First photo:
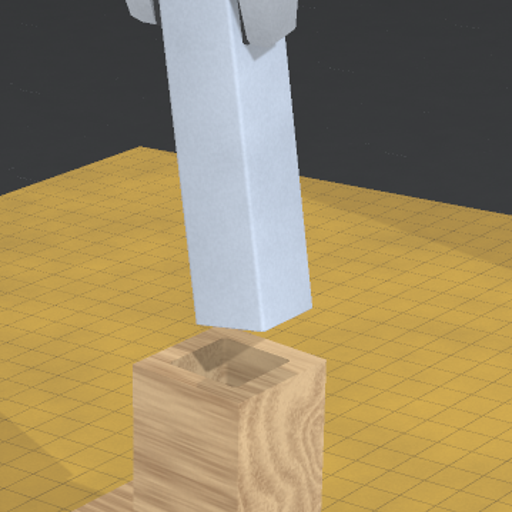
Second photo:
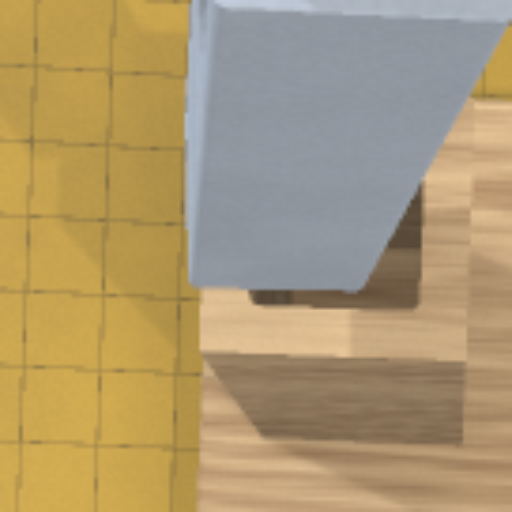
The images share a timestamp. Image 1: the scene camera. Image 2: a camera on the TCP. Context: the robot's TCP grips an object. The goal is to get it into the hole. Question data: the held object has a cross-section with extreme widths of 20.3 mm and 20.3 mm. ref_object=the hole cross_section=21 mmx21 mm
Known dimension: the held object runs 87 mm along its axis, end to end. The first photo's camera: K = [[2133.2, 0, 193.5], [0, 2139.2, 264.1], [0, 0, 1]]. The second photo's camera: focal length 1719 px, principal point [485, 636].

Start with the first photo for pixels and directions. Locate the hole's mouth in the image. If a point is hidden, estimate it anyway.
[229, 361]
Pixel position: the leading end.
[254, 316]
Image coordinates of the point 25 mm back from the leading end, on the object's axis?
[243, 213]
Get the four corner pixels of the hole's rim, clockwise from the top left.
[167, 363], [224, 337], [291, 360], [235, 388]
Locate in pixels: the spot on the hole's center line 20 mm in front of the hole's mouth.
[231, 284]
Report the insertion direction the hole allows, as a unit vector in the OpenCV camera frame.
[-0.01, 0.93, 0.37]
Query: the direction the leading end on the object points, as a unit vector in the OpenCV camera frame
[0.11, 0.96, 0.25]
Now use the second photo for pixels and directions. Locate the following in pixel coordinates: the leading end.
[275, 202]
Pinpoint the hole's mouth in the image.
[337, 224]
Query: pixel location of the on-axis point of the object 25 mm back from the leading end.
[292, 138]
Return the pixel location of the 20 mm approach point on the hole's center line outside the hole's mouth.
[325, 175]
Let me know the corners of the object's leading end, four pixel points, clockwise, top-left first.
[184, 111], [361, 118], [364, 291], [188, 288]
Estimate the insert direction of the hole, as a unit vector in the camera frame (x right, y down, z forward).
[-0.02, 0.03, 1.00]
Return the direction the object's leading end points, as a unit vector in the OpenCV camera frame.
[-0.19, 0.01, 0.98]
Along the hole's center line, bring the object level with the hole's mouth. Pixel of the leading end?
[286, 232]
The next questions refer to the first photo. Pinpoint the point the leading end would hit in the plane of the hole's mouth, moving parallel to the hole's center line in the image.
[253, 367]
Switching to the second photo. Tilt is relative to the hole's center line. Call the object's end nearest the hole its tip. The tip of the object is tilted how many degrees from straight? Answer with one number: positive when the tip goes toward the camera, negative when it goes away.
-4°
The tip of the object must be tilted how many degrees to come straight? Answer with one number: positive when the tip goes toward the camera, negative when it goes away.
+4°
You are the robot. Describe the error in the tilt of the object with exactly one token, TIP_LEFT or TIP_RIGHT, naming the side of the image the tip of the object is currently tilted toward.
TIP_LEFT
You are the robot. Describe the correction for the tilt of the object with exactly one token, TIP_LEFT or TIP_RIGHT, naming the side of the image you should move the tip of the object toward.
TIP_RIGHT
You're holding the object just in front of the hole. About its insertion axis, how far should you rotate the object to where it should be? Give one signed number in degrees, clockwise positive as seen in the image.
+3°
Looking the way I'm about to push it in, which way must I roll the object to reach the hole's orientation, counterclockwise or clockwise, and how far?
Clockwise, 3°.
